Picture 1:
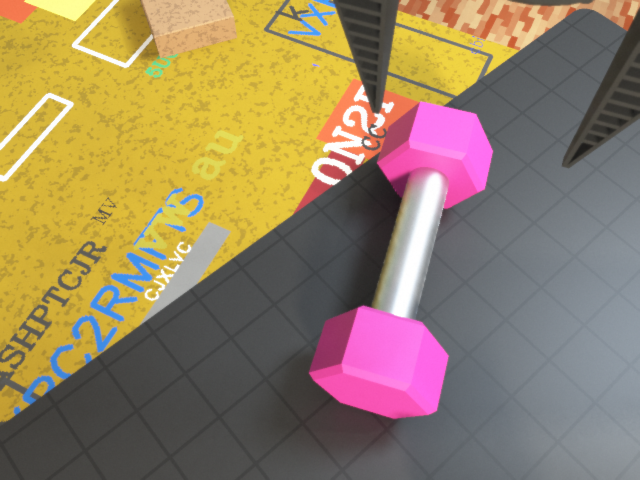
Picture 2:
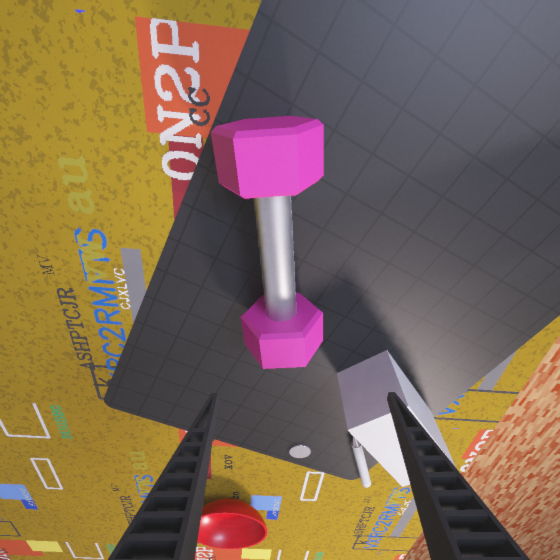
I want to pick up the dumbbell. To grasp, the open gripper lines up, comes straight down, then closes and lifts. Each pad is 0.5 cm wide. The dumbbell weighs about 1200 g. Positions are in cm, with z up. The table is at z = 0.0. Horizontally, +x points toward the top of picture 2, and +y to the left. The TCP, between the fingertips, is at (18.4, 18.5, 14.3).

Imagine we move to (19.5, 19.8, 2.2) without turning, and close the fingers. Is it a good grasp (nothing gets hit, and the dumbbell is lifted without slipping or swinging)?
Yes.

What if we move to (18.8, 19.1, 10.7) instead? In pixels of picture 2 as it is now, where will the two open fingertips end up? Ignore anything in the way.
(215, 333) and (356, 332)

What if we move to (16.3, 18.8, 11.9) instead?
(222, 386) and (361, 385)

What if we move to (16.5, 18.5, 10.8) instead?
(231, 367) and (364, 366)

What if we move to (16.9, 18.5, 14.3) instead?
(221, 419) and (381, 418)

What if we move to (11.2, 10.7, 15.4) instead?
(381, 508) and (521, 507)

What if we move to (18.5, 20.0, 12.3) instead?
(191, 361) and (343, 360)

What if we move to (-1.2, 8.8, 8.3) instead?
(359, 487) and (441, 487)
